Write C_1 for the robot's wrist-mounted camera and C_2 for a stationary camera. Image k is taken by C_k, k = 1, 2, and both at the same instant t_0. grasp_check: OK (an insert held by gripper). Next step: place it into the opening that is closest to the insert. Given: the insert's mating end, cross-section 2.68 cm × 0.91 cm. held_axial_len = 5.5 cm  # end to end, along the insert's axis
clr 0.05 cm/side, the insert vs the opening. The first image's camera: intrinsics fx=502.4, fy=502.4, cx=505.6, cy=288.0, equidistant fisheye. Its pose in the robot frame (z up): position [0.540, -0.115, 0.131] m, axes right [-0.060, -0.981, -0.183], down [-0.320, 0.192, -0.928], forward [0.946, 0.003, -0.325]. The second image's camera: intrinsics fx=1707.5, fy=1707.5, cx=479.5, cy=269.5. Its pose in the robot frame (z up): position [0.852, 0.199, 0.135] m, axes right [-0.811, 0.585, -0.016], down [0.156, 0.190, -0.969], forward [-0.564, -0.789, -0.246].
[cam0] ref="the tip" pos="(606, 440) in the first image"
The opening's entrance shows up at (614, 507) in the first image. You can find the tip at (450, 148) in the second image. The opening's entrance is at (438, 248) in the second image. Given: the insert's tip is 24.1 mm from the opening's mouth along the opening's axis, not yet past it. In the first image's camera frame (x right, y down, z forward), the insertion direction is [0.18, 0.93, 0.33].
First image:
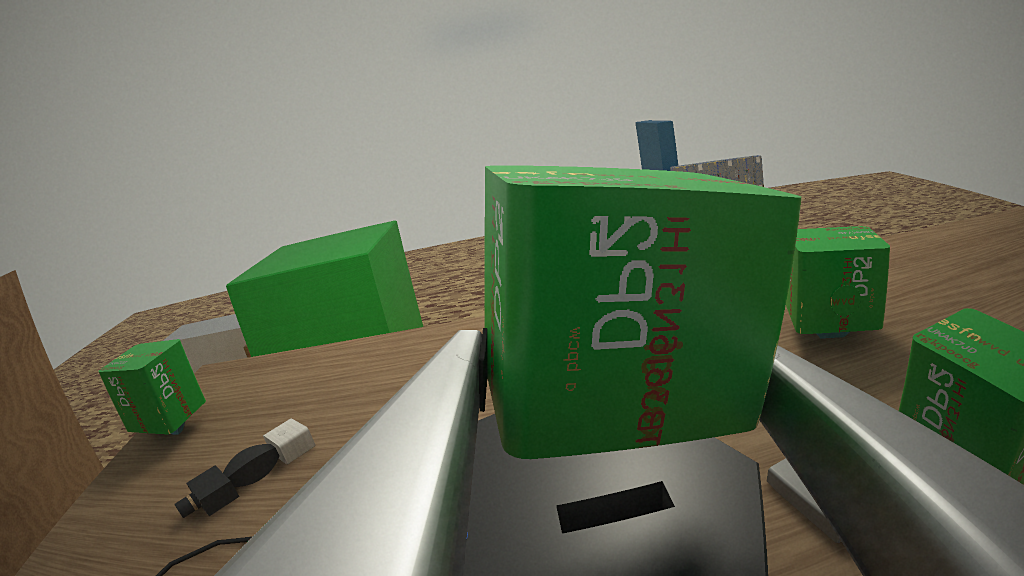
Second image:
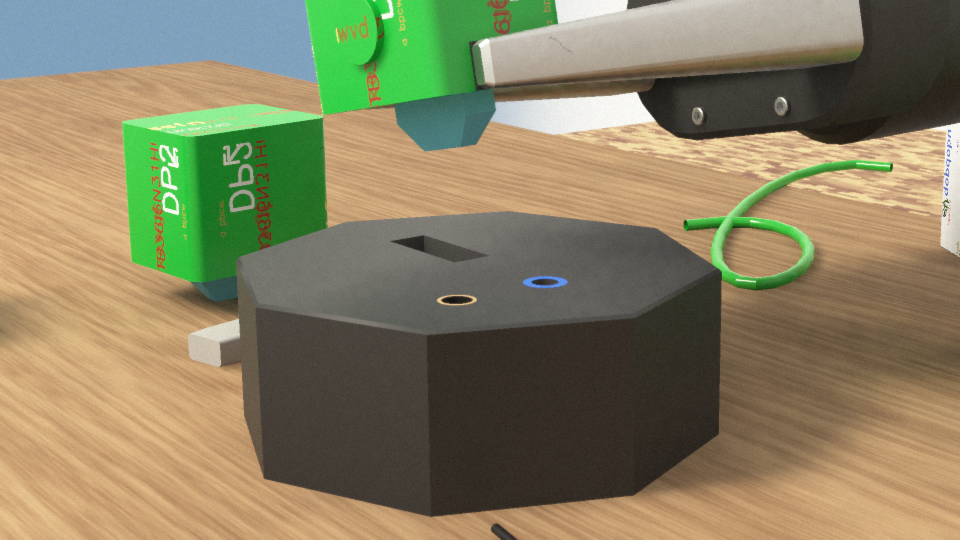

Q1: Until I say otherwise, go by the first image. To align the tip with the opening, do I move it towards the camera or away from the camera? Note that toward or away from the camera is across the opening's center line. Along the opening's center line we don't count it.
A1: away
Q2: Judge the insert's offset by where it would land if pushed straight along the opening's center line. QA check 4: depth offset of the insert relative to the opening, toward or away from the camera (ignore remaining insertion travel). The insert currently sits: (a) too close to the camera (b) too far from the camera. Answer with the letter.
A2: a
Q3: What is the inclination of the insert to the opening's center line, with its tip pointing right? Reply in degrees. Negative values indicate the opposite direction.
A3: -11
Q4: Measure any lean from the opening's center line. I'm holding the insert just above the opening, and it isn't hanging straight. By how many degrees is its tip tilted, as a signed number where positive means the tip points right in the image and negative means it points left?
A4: -11°
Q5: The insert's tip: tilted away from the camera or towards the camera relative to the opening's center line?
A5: towards
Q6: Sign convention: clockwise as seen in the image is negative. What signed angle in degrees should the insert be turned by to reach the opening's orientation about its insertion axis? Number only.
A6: -4
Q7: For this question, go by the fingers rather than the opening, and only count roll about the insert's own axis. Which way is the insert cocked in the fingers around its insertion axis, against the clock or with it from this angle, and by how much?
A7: Against the clock, 8°
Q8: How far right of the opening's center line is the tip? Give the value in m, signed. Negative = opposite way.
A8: -0.0004
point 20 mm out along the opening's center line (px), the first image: (609, 445)
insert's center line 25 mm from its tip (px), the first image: (619, 332)
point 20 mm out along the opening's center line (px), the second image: (436, 166)
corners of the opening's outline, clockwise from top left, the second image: (389, 241), (423, 235), (490, 255), (454, 262)
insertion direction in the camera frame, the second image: [0.02, 0.97, 0.25]
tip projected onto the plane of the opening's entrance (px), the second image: (452, 247)
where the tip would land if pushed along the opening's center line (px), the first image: (614, 517)
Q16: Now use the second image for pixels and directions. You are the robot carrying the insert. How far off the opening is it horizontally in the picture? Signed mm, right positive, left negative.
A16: +3.2 mm
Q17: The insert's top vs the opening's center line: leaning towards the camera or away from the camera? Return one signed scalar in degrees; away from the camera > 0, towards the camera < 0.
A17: 9
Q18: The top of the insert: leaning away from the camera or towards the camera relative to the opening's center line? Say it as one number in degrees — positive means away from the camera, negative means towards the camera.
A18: 9
